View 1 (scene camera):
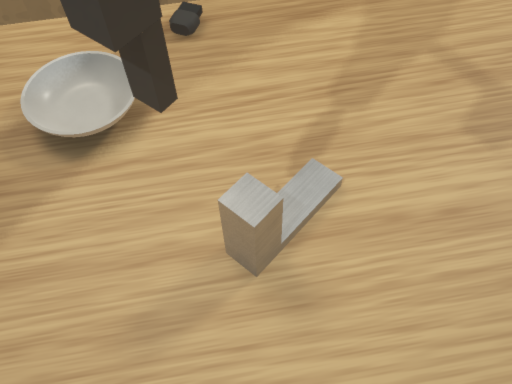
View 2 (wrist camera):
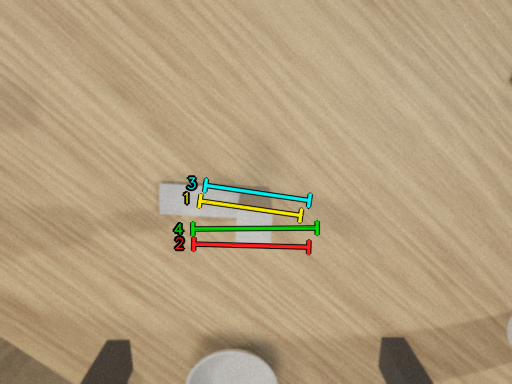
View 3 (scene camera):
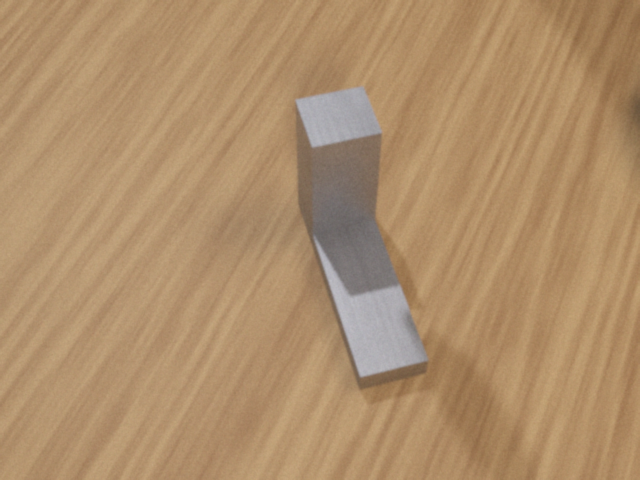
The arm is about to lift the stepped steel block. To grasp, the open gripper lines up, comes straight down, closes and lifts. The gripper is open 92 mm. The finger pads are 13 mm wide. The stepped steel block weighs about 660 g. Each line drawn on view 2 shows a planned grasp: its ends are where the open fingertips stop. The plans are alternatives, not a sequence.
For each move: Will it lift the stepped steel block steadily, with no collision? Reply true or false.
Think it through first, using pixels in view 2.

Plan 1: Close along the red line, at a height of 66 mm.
Open fingertips: (193, 244) and (308, 247)
Way in: clear.
The fingers overlap it by 7 mm from their tips.
Width at the pads: 26 mm
Once gripped, the pads press on it head-on.
Weight: about 660 g
Center of mass: (236, 208), 21 mm horizontally from the middle of where it's gripped
The pads can hold that.
Answer: true

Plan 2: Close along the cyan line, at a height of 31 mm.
Open fingertips: (205, 185) and (309, 200)
Way in: clear.
The fingers overlap it by 42 mm from their tips.
Width at the pads: 27 mm
Once gripped, the pads press on it head-on.
Weight: about 660 g
Center of mass: (236, 208), 22 mm horizontally from the middle of where it's gripped
The pads can hold that.
Answer: true

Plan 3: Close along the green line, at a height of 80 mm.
Open fingertips: (192, 228) and (317, 227)
Way in: clear.
Between the pads: nothing. They close 8 mm short of it.
Answer: false
